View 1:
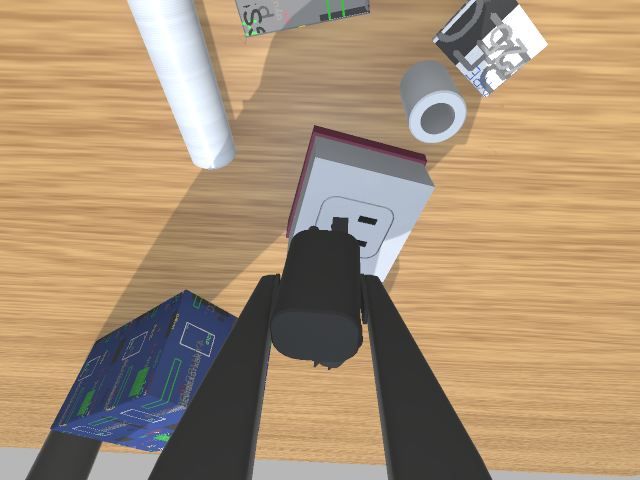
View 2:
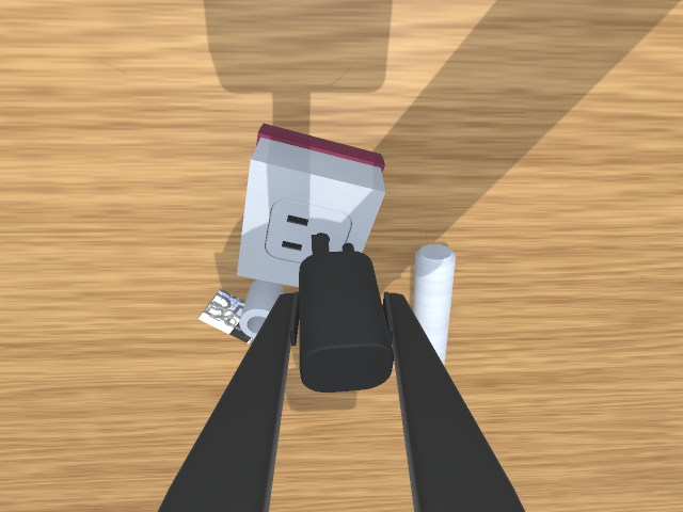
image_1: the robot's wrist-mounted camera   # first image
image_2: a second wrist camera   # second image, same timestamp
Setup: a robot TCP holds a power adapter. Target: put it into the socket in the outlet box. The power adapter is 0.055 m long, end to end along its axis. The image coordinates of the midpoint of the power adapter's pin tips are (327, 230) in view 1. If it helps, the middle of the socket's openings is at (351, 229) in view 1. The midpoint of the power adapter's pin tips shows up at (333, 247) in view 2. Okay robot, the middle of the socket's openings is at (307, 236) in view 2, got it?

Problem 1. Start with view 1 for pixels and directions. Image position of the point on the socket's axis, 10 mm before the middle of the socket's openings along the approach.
(353, 244)

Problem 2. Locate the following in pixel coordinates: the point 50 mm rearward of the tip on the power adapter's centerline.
(316, 325)

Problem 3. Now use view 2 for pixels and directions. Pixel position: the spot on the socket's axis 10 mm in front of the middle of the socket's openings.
(305, 251)

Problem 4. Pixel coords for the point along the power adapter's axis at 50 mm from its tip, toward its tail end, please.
(345, 356)

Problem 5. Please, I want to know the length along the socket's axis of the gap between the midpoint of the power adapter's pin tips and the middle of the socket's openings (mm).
4.1 mm

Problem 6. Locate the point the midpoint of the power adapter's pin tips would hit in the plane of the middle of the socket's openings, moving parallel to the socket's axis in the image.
(333, 241)

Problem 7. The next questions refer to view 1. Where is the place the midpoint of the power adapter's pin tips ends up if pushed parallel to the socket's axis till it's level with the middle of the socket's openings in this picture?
(327, 224)

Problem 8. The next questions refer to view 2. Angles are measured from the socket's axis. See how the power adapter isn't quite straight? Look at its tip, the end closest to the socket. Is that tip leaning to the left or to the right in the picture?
Left

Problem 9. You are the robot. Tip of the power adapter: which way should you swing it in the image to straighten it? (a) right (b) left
a

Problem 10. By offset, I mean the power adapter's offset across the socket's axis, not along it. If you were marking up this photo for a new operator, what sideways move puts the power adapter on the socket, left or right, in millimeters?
Left, 10.5 mm

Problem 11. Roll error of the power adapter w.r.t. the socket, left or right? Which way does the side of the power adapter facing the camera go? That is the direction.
Left

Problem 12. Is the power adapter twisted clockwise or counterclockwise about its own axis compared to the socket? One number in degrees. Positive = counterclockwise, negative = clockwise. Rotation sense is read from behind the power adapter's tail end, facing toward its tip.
15.1

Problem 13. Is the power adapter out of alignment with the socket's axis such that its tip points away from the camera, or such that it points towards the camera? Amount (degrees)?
Towards, 1.4°

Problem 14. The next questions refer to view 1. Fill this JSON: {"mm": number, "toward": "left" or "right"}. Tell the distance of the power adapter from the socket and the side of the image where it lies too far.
{"mm": 10.0, "toward": "left"}

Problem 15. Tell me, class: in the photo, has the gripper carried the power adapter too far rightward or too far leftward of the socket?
It has carried it too far leftward.
